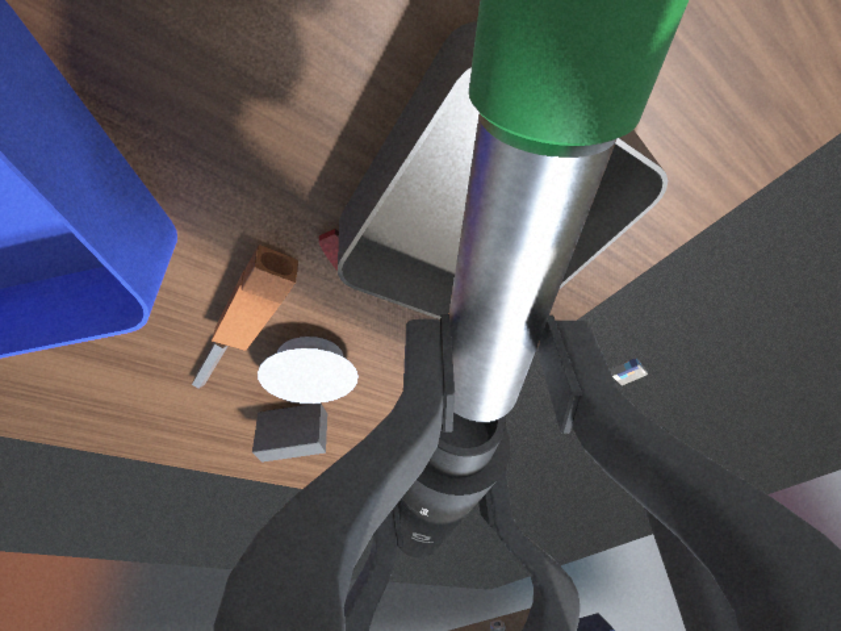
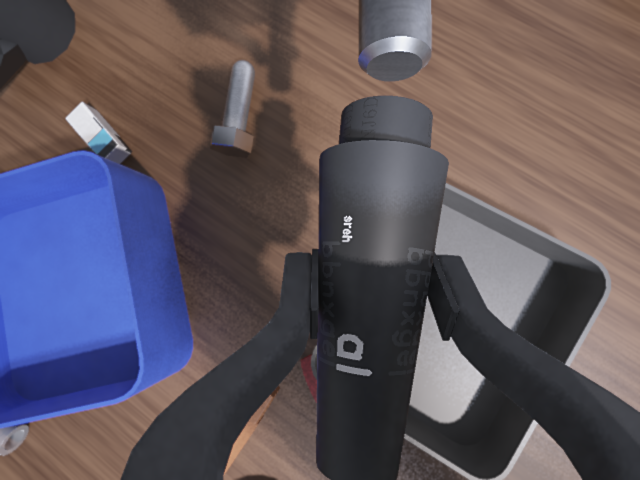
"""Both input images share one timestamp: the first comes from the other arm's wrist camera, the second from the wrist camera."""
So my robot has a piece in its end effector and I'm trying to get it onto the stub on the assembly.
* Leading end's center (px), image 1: (461, 413)
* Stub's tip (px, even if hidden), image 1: (476, 391)
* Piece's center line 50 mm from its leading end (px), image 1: (430, 498)
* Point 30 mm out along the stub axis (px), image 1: (460, 453)
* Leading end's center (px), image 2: (386, 116)
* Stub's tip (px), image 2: (394, 67)
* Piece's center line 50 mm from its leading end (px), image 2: (367, 331)
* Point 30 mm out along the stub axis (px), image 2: (394, 192)
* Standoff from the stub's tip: 11 mm
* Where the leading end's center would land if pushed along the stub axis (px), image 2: (386, 70)
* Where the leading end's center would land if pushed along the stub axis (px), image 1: (467, 387)
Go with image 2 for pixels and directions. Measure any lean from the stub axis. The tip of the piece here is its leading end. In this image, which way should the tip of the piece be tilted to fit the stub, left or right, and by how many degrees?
Left, 5 degrees
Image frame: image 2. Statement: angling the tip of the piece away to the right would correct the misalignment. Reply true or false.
false
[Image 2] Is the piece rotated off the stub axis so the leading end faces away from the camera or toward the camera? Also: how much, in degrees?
Away, 1°
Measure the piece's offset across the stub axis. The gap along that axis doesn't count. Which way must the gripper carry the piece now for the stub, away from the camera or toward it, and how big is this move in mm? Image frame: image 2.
Toward the camera, 1 mm.
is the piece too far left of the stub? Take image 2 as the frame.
yes
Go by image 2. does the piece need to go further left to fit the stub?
no
